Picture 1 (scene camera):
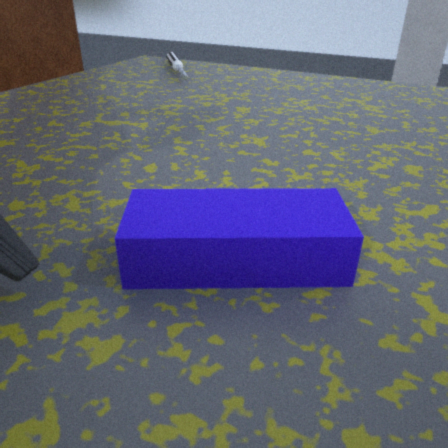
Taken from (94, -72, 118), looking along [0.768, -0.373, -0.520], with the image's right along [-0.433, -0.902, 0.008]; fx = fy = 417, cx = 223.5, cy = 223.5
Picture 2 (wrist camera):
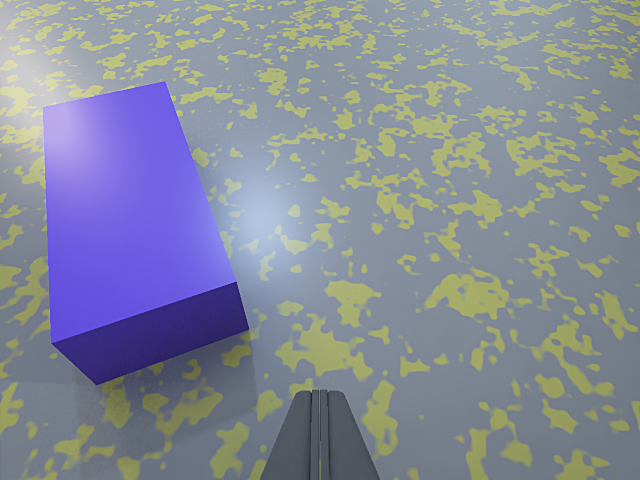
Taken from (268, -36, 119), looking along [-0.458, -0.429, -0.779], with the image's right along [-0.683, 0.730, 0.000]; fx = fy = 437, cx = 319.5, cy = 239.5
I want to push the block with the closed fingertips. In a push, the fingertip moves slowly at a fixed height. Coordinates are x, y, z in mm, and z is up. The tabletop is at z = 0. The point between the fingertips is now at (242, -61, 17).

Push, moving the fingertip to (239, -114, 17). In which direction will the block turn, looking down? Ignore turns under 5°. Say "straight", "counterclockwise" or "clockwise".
straight

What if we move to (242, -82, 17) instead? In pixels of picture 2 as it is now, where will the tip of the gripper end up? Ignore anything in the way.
(258, 340)

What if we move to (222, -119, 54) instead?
(202, 121)

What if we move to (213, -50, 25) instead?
(435, 325)

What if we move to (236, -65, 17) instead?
(324, 368)
